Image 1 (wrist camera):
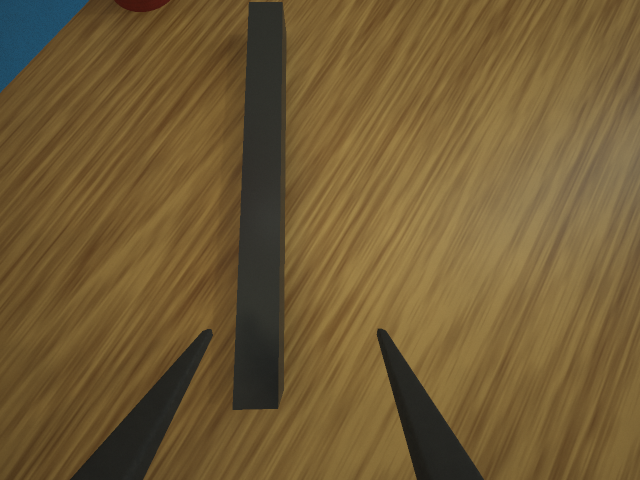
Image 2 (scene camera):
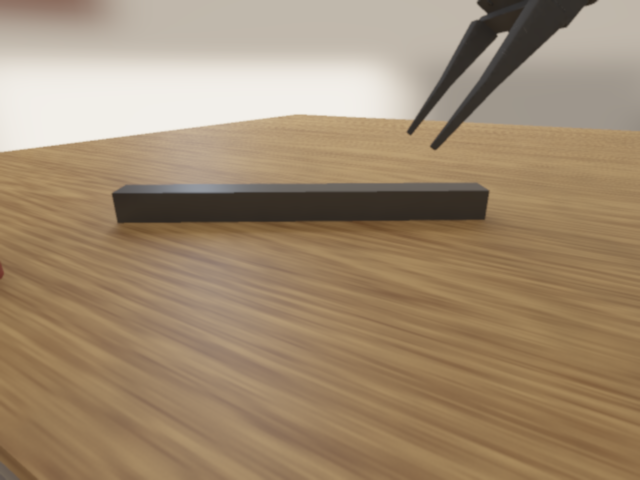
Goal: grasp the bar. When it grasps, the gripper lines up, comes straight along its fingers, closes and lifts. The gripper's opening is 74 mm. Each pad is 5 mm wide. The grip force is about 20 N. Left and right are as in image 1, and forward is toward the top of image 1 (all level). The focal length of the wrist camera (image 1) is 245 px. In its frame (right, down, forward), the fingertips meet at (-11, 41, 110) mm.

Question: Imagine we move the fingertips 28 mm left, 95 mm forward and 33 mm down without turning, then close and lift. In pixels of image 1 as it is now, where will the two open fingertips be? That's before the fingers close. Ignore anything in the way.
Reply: (201, 168) and (315, 168)

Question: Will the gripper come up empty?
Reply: No

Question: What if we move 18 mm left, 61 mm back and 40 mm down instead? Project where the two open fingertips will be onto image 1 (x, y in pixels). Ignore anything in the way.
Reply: (202, 432) and (333, 431)

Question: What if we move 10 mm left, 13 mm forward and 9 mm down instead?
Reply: (201, 300) and (351, 300)

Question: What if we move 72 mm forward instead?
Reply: (223, 181) and (371, 181)

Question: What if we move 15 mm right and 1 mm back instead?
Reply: (245, 335) and (409, 334)
